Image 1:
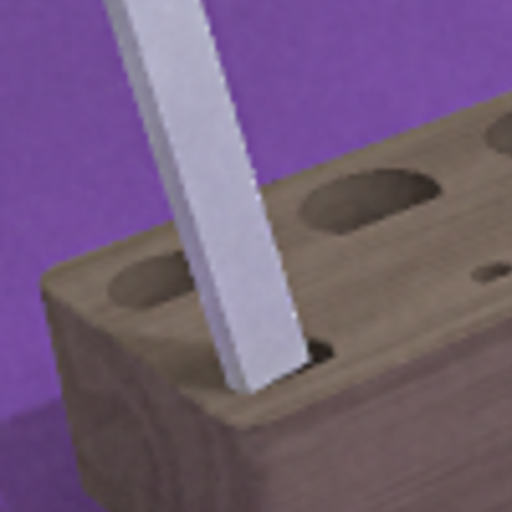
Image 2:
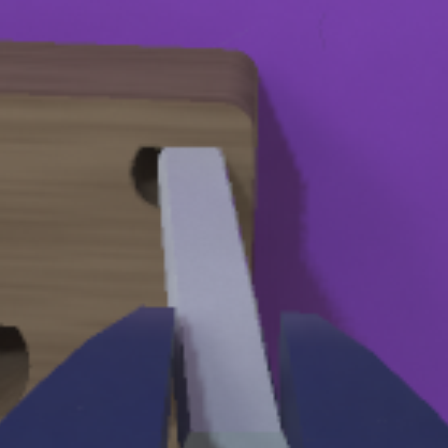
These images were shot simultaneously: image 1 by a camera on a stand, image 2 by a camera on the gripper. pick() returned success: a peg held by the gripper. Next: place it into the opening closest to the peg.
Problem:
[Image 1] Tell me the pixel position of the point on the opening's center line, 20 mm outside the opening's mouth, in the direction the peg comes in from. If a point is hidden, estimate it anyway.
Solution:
(265, 237)

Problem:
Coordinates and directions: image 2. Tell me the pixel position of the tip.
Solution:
(191, 166)

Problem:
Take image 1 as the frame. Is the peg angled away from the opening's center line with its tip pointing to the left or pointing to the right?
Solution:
right

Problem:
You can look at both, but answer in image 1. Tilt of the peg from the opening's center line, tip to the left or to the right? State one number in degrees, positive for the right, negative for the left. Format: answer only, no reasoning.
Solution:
6

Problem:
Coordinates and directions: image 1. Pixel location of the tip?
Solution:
(268, 368)

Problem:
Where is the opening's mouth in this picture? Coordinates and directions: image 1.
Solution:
(286, 360)

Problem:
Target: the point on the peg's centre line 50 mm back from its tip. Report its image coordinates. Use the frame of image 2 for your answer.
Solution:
(209, 290)

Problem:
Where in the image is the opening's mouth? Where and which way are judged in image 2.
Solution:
(170, 173)

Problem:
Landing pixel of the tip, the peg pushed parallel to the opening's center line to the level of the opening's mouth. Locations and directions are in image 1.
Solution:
(269, 374)

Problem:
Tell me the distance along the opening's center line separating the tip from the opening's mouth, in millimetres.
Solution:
0.9 mm

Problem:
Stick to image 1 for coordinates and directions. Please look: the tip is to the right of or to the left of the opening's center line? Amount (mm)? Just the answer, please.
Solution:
left, 2.7 mm

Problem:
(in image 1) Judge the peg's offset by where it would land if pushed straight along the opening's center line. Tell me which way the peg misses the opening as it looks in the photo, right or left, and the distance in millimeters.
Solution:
Left, 2.7 millimeters

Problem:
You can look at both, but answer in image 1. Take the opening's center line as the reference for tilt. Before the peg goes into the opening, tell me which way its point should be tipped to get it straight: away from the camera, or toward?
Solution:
Toward

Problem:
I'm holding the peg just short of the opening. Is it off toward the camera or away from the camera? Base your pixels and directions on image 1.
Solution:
It's off toward the camera.

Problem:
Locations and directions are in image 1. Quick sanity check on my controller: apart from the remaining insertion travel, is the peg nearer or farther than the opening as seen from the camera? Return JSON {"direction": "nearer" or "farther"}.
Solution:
{"direction": "nearer"}

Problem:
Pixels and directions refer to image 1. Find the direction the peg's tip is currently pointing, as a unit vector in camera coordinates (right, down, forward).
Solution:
[0.15, 0.87, 0.47]

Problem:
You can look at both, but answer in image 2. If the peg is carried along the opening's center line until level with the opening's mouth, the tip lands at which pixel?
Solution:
(191, 165)

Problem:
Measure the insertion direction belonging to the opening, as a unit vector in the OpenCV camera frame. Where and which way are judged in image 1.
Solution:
[0.06, 0.91, 0.41]

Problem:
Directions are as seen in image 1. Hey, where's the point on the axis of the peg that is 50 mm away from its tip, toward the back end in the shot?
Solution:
(173, 66)

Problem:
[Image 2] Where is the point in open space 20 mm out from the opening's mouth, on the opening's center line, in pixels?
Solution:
(159, 216)

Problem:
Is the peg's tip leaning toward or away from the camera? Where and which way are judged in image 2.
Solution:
It's leaning away from the camera.

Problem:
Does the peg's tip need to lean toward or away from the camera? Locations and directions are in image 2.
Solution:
It needs to lean toward the camera.
